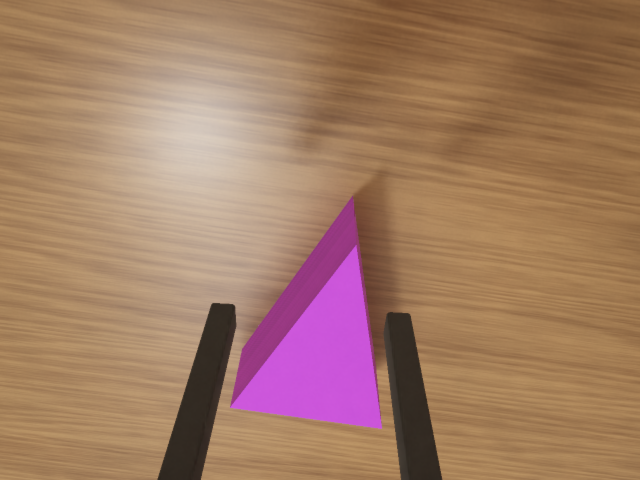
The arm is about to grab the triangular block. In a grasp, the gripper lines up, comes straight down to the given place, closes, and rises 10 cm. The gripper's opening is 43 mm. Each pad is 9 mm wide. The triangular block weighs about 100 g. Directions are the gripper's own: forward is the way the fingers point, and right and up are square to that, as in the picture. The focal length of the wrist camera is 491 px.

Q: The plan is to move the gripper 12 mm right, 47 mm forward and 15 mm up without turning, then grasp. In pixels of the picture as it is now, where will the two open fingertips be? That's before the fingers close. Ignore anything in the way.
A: (290, 194) and (412, 201)

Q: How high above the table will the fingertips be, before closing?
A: 19 mm

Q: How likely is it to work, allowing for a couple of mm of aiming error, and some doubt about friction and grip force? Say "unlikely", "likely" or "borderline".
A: unlikely

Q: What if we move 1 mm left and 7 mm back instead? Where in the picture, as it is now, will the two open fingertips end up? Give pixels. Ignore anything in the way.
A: (226, 332) and (381, 340)

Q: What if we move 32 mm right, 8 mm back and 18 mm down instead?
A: (341, 385) and (486, 392)

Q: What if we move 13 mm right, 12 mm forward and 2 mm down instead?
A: (285, 295) and (423, 303)

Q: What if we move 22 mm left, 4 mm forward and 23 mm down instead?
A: (172, 357) and (307, 364)

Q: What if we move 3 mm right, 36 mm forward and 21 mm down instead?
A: (261, 291) and (376, 297)

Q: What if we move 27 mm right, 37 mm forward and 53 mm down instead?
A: (323, 352) and (427, 357)
